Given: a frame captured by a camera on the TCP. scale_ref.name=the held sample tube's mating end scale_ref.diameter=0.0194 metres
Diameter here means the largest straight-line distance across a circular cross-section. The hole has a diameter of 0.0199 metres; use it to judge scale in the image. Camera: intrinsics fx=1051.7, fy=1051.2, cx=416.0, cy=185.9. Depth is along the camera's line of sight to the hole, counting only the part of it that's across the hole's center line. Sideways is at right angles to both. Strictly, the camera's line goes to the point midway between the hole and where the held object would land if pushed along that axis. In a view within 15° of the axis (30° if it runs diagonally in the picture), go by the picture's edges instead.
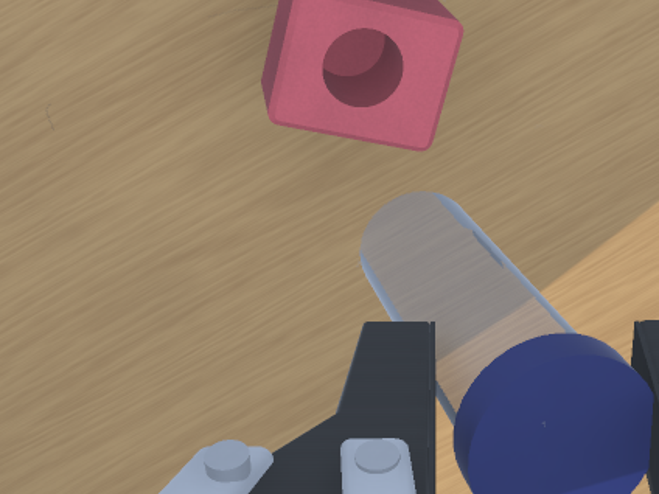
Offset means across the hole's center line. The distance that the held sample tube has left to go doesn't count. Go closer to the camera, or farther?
Closer.

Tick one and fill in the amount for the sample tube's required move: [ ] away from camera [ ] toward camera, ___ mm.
Toward camera, 1.7 mm

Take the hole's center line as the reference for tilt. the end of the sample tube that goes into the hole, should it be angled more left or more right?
right

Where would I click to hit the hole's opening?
(363, 68)

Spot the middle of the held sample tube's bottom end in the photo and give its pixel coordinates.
(415, 244)

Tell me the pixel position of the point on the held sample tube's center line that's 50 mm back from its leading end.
(528, 397)

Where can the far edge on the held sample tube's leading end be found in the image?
(436, 285)

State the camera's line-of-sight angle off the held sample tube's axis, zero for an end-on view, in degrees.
27.5°

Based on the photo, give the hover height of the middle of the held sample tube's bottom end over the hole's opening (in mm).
90.4 mm

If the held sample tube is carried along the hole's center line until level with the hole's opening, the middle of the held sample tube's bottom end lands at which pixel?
(343, 85)
